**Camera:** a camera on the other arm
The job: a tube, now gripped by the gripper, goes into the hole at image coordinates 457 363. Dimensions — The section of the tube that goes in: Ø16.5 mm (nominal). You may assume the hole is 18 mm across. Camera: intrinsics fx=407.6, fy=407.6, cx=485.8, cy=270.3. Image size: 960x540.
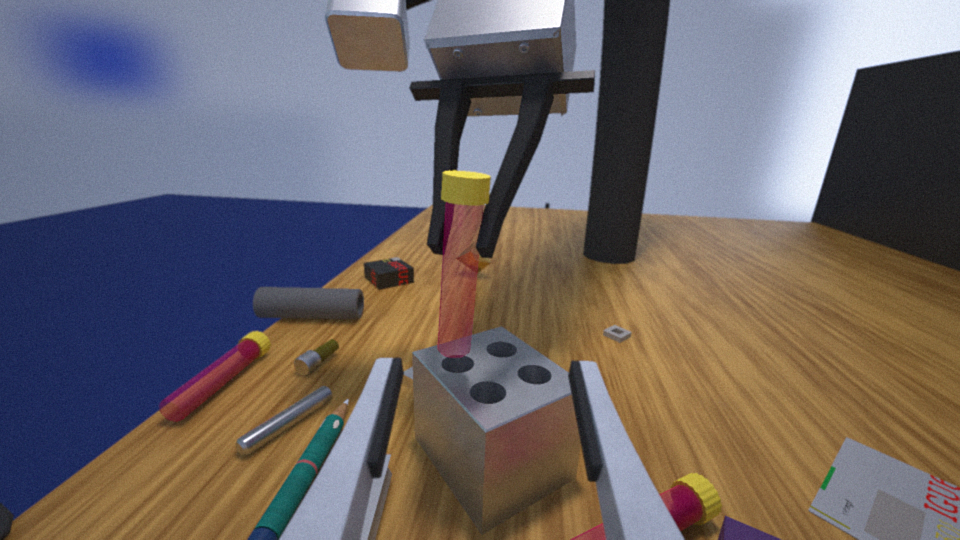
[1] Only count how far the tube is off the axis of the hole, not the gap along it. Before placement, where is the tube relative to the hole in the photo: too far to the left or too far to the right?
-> It's too far to the left.

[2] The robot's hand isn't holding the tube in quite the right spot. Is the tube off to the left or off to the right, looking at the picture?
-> It's off to the left.

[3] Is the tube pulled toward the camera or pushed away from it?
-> pulled

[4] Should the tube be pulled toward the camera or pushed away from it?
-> pushed

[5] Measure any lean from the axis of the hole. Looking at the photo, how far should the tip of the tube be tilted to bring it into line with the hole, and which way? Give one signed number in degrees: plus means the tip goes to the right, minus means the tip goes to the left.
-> 3°
